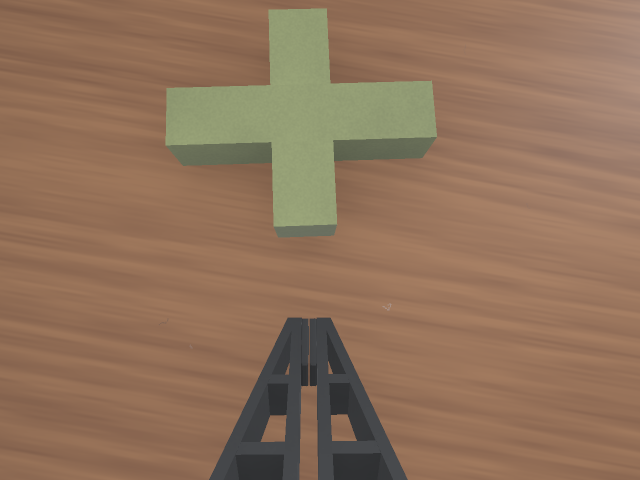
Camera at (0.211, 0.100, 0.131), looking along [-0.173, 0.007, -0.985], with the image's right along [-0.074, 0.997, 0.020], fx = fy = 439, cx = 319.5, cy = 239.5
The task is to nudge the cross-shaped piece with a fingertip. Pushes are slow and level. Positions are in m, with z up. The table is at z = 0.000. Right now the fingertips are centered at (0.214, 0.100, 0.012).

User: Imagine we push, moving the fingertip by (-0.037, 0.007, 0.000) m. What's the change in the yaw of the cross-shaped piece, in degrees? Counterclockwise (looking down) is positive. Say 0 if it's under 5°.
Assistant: 8

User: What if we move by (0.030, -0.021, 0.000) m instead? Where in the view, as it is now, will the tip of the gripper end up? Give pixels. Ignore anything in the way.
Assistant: (216, 444)
